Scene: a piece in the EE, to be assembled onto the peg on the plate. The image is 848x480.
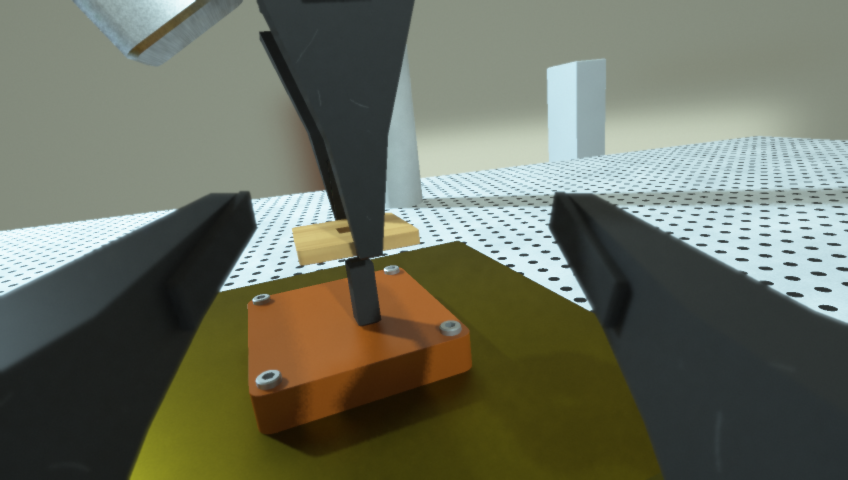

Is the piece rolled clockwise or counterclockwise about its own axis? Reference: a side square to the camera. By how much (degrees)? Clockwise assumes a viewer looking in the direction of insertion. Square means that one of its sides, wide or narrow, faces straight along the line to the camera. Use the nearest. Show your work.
Across its leading end, its midline runs from [296, 251] to [405, 232]
Square to the camera, that would run from [296, 249] to [406, 234]
So it's rolled about 8° counterclockwise
So: 8° counterclockwise

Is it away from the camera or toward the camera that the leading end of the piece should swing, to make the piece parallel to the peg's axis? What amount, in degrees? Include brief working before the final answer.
Leading end at [352, 241]
10 mm back along its center line: [348, 211]
If it were straight, that would be at [348, 211]
The difference has a component of 0.2 px away from the camera
At about 0.65 px/mm, that's 0.2 / 0.65 = 0.3 mm
Its upper end leans asin(0.3 / 10) = 2° that way, so its leading end points toward the camera
So: 2° away

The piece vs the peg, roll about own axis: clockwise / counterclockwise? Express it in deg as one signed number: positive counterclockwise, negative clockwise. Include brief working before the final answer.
Across its leading end, its midline runs from [296, 251] to [405, 232]
Matched to the peg, that would run from [296, 252] to [404, 232]
So it's rolled about 2° clockwise
So: -2

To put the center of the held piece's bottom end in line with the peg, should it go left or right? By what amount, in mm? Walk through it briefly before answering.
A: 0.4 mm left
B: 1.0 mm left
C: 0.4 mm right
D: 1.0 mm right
Leading end at [352, 241], peg at [358, 258]
Gap along the axis ≈ 6.0 mm
Pushed straight on, it lands at [355, 259]
Its miss has a component of 3.0 px left
Scale that way ≈ 3.1 px/mm
Offset = 3.0 / 3.1 = 1.0 mm
So: D
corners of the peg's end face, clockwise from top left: [348, 258], [364, 254], [368, 259], [351, 263]
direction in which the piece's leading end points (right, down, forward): [0.10, 0.96, 0.25]
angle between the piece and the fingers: 3°
